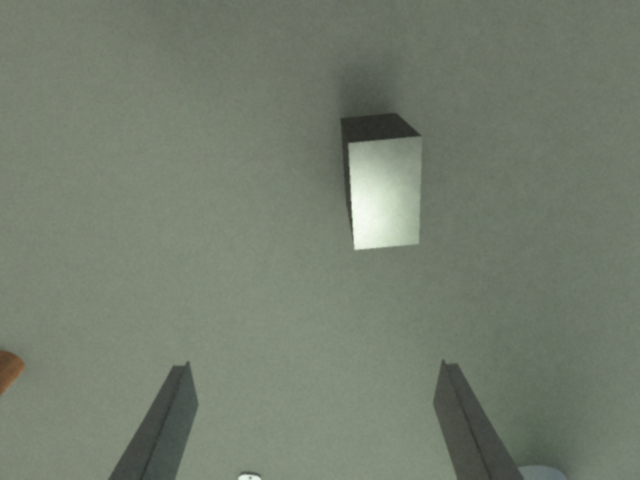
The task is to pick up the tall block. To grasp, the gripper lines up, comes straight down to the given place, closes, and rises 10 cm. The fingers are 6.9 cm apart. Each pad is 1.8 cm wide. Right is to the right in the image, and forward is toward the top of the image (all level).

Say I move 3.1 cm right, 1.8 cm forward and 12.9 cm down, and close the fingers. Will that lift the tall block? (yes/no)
yes

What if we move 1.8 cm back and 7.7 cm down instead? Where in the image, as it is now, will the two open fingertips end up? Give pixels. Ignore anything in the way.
(244, 283) and (386, 283)

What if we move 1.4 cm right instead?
(242, 383) and (484, 381)

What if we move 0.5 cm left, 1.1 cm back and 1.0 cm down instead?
(191, 382) and (407, 381)

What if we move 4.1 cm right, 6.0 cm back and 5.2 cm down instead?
(328, 383) and (471, 382)
